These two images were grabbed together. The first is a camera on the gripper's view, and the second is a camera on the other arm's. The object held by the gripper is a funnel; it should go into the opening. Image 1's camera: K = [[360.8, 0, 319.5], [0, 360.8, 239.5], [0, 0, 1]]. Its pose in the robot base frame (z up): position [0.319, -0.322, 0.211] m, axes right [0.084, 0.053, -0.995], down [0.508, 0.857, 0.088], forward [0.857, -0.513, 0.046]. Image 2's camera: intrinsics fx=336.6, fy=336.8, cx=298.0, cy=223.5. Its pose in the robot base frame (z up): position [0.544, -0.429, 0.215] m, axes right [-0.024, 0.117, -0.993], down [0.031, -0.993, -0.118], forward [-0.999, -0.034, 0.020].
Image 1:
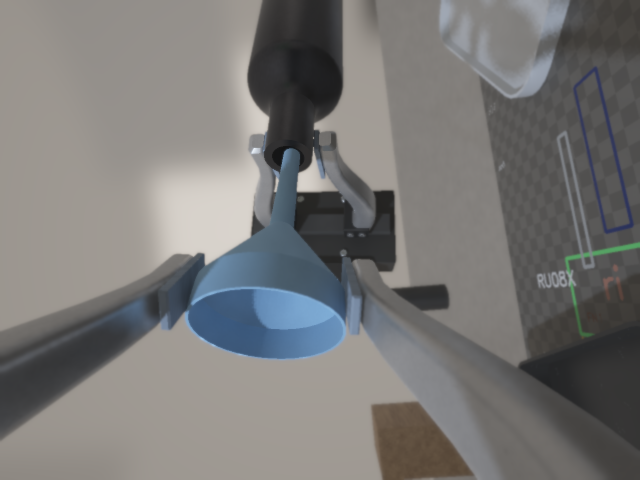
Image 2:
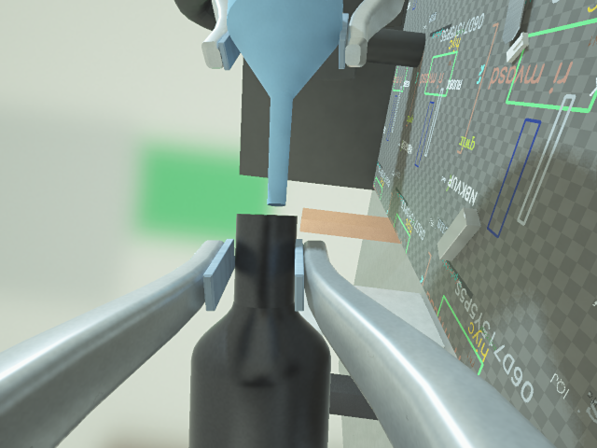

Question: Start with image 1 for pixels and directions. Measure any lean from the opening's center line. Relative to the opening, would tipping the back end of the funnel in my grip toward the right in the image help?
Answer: Yes
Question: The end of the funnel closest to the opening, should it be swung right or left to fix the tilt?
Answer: It should be swung left.
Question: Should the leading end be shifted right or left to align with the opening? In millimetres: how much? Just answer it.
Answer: Left, 1 mm
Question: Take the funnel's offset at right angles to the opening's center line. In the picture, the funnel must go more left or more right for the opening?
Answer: More left
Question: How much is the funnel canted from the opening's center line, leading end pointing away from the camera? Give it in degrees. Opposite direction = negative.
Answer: 9
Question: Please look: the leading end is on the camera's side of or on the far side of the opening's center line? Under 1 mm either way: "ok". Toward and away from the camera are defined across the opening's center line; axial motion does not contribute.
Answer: Camera's side
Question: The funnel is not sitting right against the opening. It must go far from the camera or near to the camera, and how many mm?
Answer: Far from the camera, by 6 mm.
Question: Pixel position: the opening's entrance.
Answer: [288, 157]
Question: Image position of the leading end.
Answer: [291, 155]
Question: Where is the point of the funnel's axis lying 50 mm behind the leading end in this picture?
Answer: [277, 253]
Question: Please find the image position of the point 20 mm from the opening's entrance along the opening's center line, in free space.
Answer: [284, 195]
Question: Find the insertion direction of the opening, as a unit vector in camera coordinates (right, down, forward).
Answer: [0.03, -0.86, 0.51]
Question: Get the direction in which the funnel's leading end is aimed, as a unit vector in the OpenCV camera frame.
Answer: [0.04, -0.77, 0.63]
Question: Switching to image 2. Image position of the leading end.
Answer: [276, 205]
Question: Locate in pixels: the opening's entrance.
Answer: [267, 214]
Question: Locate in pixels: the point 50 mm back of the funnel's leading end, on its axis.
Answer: [282, 72]
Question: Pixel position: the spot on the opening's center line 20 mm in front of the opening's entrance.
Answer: [269, 155]
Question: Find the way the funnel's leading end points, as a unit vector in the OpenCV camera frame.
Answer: [-0.04, 0.99, -0.12]
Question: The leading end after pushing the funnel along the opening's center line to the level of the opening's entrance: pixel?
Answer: [276, 214]
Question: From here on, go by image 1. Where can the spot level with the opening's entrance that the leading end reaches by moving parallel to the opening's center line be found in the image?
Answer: [292, 148]
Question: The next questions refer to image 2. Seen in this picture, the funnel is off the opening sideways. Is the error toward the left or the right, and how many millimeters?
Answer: Toward the right, 3 mm
